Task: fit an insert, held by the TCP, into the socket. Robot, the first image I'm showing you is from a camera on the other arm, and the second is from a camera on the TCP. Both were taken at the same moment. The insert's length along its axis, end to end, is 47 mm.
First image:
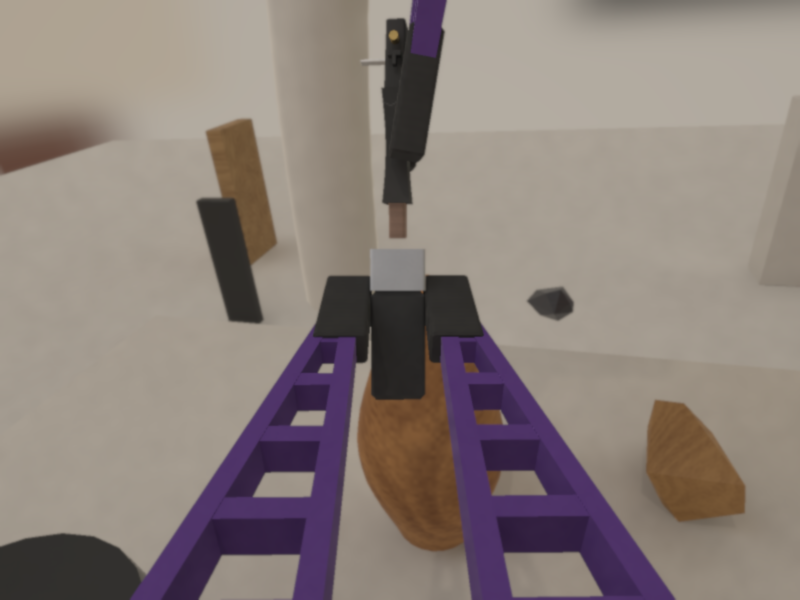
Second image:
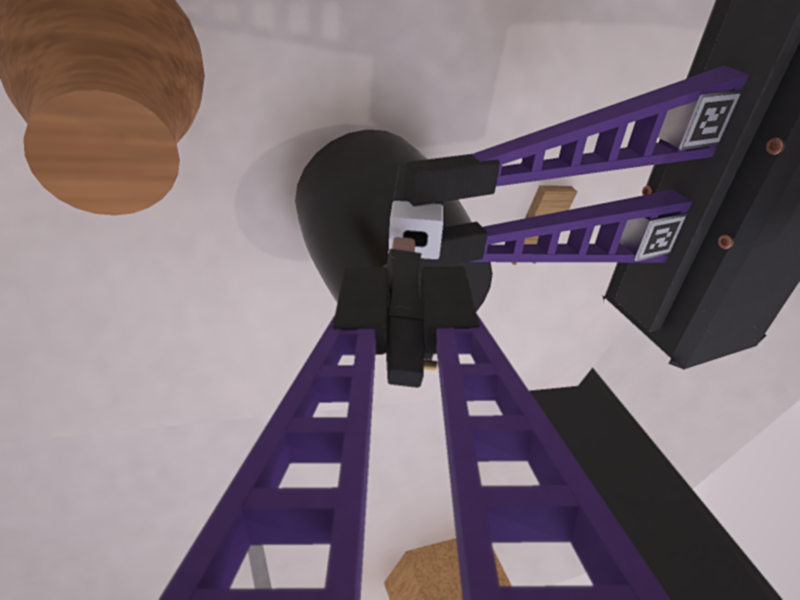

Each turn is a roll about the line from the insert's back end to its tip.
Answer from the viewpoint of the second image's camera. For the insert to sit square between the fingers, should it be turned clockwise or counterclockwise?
counterclockwise
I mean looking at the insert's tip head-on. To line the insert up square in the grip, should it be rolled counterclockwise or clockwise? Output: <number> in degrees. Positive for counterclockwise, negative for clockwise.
-11
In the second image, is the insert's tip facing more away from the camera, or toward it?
away
